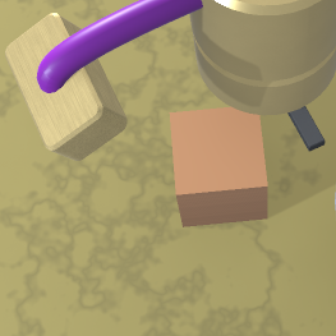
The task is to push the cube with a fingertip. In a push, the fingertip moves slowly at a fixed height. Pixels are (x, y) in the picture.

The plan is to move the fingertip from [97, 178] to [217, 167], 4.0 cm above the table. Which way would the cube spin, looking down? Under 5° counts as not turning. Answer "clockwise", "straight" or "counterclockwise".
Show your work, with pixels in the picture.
In the picture, it goes mostly right.
The center of mass is at [219, 167]. Projected to the push's height, it's at [218, 154].
The push's line passes below the center of mass.
Pushing right, below the center of mass, turns it counterclockwise.
Answer: counterclockwise
